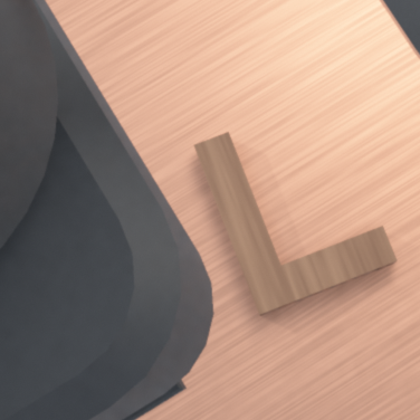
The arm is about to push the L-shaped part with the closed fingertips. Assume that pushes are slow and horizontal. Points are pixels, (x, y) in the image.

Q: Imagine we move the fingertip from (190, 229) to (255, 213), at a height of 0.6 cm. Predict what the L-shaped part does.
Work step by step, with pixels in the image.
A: In the image, it goes mostly right.
The center of mass is at (279, 239).
The push's line passes above the center of mass.
Pushing right, above the center of mass, turns it clockwise.
Answer: It slides, and turns clockwise by about 15° (seen from above).
